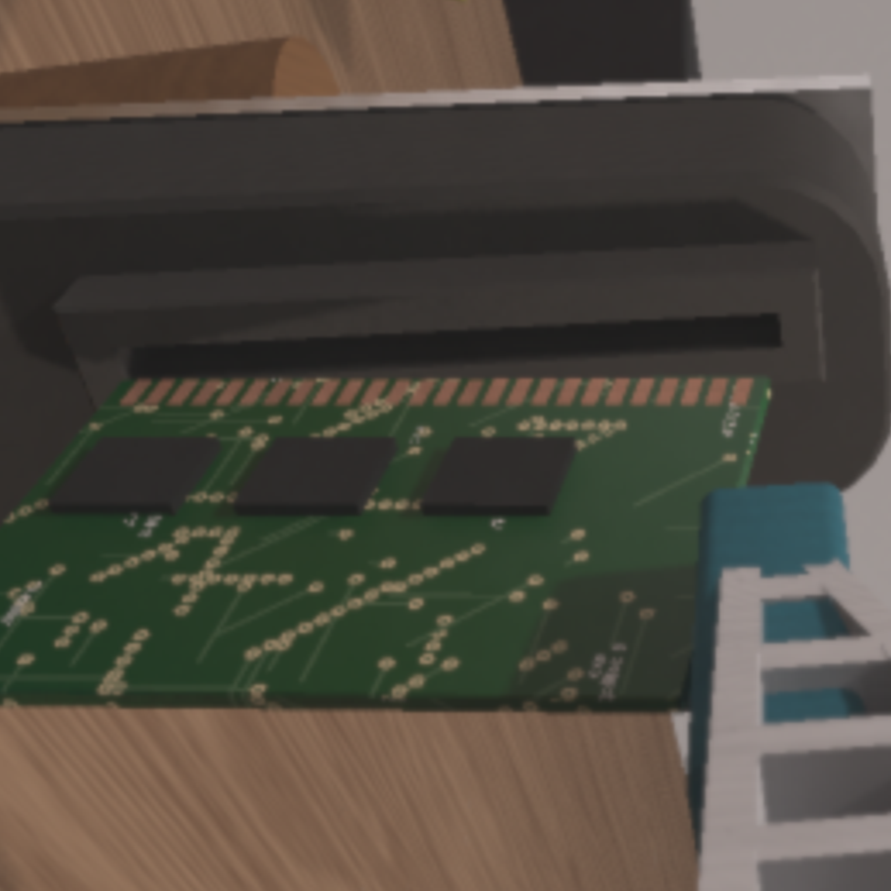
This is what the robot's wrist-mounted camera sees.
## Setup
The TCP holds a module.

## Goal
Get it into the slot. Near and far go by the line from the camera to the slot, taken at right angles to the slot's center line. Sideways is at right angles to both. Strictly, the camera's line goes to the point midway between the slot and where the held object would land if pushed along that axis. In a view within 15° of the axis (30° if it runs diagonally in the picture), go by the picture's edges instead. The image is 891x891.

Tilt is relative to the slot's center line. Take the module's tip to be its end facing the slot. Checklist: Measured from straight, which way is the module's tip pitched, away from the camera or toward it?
The tip is pitched 11° toward the camera.

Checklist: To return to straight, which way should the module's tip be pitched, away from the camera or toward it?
The tip should be pitched 11° away from the camera.

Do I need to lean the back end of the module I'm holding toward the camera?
Yes.

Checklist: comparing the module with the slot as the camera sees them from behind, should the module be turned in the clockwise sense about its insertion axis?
Yes

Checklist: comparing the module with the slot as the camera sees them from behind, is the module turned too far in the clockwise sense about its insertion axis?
No

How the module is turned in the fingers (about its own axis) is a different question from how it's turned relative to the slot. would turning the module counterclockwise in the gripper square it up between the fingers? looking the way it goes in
no

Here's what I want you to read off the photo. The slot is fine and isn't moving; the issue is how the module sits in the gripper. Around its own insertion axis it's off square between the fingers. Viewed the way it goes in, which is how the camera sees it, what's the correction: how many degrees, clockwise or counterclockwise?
3 degrees clockwise

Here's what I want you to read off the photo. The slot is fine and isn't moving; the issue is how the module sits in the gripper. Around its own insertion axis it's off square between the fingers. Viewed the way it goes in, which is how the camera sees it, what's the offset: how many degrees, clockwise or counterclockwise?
3 degrees counterclockwise

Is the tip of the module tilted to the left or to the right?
The tip is tilted to the right.
